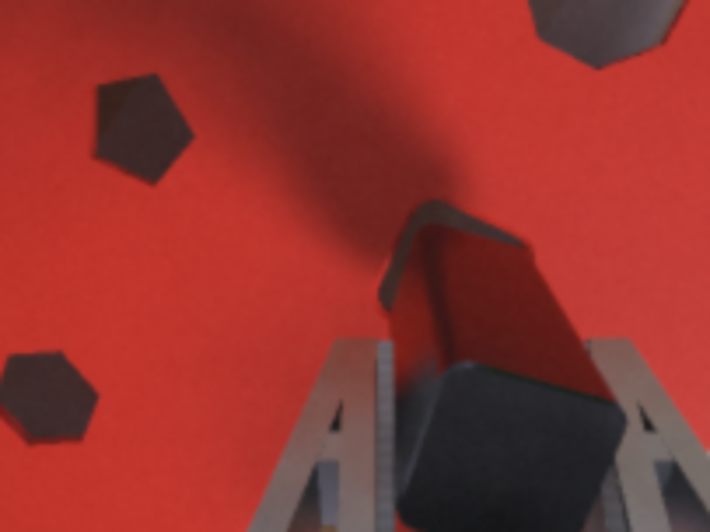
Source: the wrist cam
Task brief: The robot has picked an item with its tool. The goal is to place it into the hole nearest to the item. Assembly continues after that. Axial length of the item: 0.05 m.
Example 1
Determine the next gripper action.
Roll the item 9 deg clockwise, as seen from its back end. Then guide it straight in.
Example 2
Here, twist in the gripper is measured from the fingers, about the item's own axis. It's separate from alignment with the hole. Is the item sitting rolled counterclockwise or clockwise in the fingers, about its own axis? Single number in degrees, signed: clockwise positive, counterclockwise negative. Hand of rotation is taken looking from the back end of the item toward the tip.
+16
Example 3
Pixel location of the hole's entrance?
[452, 277]
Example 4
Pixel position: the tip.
[459, 293]
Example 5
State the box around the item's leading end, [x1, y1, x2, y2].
[384, 217, 538, 364]
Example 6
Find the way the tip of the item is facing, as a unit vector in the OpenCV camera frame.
[0.00, -0.43, 0.90]
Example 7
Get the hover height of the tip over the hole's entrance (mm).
9 mm
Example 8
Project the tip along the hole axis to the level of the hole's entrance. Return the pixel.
[454, 274]
